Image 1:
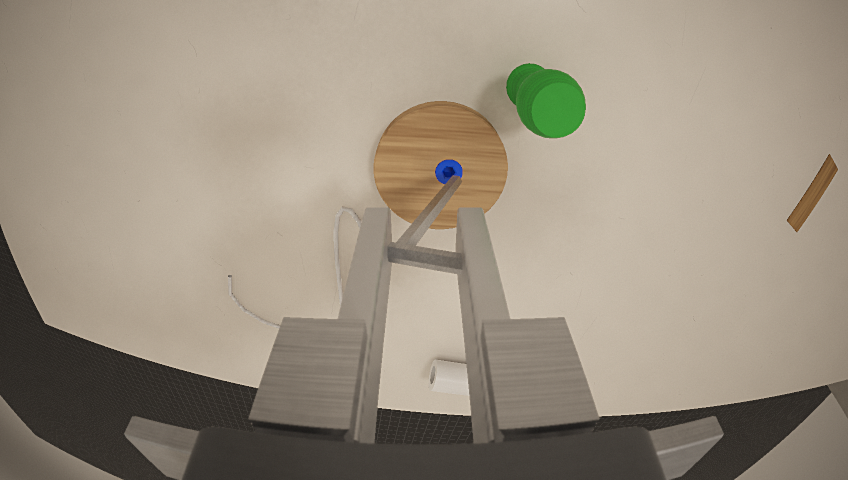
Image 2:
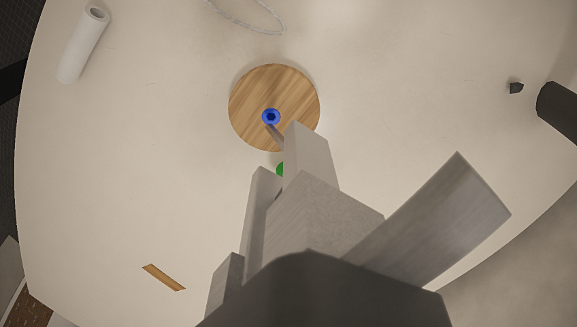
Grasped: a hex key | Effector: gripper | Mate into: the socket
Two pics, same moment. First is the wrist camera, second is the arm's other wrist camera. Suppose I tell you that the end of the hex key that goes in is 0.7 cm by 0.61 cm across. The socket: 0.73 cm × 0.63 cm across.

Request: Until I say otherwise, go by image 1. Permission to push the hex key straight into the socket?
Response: Not yet. Swing the hex key's back end 16° to the right and 10° away from the viewer, pivoting on its tip. Turn it 3° clockwise, as seen from its back end. Move the hex key 3.1 mm to the left and 0.5 mm away from the viewer. Then slide it straight in.
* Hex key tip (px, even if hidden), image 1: (456, 180)
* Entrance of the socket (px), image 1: (449, 172)
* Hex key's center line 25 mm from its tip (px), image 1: (443, 196)
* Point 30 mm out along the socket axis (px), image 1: (452, 197)
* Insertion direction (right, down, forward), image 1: [0.00, -0.55, 0.84]
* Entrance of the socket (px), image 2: (271, 117)
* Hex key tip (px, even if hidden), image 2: (269, 127)
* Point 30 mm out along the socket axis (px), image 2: (268, 133)
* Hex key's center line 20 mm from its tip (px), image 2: (274, 133)
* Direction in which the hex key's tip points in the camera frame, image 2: [-0.26, -0.36, 0.90]
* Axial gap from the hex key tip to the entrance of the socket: 13.0 mm
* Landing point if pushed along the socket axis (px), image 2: (270, 120)
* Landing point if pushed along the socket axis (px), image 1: (454, 171)

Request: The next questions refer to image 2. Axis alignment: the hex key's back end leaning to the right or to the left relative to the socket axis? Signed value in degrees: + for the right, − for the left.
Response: 13

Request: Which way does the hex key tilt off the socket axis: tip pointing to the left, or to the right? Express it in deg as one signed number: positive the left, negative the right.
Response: 13

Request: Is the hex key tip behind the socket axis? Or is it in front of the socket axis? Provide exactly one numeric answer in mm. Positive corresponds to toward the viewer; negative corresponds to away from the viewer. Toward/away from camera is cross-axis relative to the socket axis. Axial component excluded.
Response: -3.1
